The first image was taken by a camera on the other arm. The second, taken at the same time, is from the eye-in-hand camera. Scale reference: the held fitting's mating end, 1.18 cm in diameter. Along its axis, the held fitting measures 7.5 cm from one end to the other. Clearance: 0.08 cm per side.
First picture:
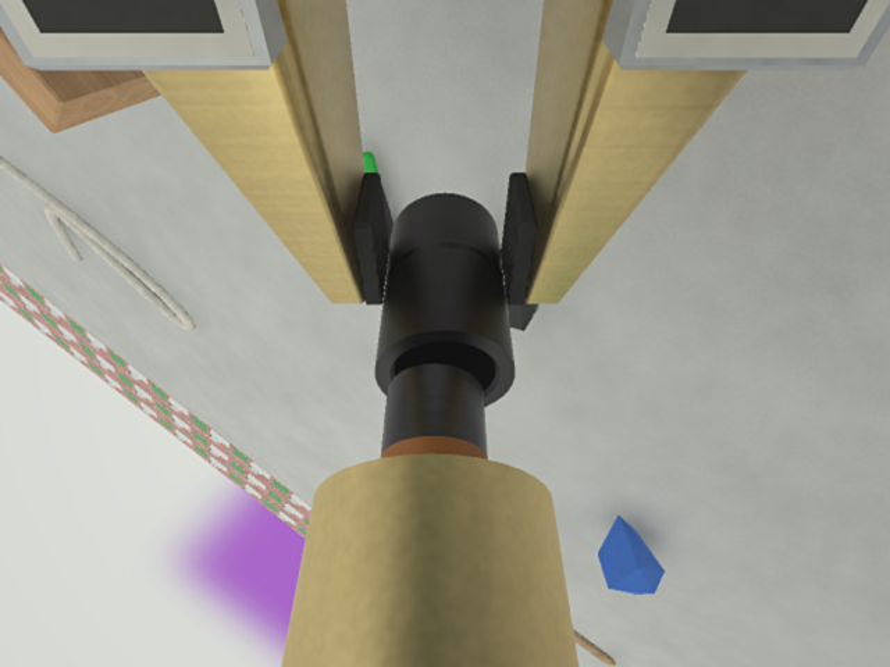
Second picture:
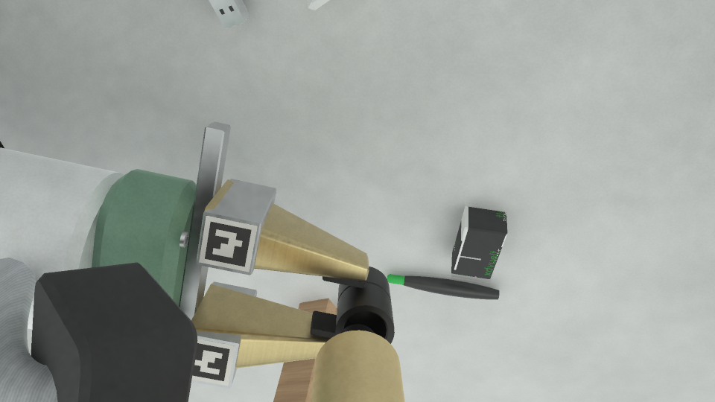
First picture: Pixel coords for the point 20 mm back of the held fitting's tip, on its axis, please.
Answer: x=432, y=566
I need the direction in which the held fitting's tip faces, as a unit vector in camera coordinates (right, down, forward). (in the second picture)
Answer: [0.00, -0.30, 0.95]
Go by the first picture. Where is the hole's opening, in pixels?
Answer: x=444, y=377
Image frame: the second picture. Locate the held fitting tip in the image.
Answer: x=357, y=340
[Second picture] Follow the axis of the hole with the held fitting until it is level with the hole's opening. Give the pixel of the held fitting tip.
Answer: x=357, y=333
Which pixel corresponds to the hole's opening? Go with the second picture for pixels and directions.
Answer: x=365, y=331
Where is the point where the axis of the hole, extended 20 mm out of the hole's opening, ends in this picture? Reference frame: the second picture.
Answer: x=366, y=369
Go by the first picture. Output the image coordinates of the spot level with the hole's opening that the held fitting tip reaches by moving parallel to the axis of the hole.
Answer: x=435, y=367
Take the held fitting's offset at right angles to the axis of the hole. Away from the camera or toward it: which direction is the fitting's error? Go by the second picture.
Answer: Away from the camera.
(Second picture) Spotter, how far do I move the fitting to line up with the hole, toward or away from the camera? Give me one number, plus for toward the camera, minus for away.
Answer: +1 mm
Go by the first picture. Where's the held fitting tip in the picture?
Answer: x=435, y=391
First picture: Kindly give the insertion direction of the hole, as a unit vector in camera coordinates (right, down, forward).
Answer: [0.00, -0.75, 0.67]
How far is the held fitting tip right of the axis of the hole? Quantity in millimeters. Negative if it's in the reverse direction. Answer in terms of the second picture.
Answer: -2
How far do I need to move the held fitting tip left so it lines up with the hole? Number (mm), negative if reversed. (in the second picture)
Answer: -2
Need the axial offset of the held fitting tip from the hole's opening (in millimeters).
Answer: 4 mm
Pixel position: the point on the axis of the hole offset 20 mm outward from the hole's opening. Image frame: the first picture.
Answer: x=444, y=533
